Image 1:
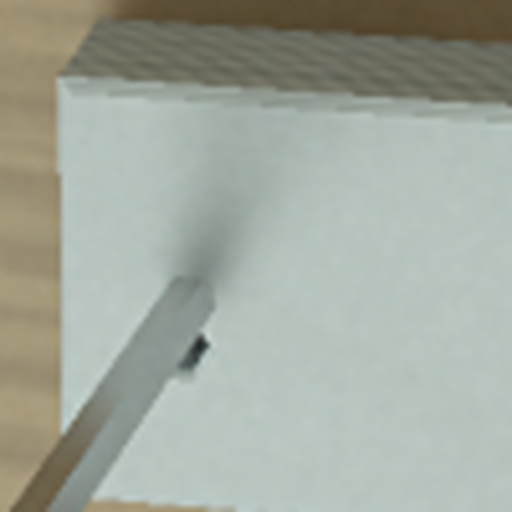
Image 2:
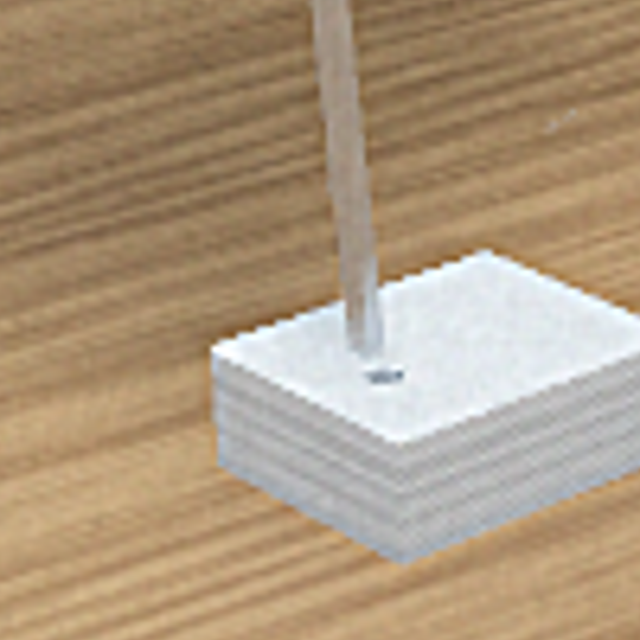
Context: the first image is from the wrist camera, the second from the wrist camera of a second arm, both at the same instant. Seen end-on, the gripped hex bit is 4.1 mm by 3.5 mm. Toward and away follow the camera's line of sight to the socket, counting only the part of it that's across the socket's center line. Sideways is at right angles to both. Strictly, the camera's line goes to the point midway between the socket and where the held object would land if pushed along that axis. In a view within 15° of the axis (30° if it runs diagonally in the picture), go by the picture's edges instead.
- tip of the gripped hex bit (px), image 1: (188, 302)
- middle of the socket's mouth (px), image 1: (175, 346)
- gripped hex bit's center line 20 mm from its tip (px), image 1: (106, 423)
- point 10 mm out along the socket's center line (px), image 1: (150, 404)
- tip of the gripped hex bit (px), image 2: (366, 346)
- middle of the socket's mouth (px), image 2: (382, 372)
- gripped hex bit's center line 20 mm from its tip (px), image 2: (346, 165)
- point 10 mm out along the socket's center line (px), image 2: (379, 280)
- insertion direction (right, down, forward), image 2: [0.01, 0.87, 0.49]
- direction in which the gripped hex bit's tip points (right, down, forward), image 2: [0.08, 0.83, 0.55]
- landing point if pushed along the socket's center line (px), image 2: (367, 358)
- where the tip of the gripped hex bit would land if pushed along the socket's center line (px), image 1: (191, 294)
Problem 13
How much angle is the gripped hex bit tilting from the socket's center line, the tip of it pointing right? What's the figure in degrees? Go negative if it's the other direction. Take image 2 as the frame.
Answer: 4
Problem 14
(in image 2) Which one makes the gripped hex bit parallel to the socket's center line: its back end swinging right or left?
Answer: right
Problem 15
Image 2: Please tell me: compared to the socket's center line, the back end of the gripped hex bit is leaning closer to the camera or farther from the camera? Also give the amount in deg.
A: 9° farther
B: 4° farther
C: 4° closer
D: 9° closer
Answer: C
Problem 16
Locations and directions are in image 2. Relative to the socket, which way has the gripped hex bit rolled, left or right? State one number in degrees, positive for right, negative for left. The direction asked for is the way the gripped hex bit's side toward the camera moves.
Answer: 0
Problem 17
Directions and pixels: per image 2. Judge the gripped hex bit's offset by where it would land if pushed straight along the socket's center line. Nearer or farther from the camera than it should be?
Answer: farther
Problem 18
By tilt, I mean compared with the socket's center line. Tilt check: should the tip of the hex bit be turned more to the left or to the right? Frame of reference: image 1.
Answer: left
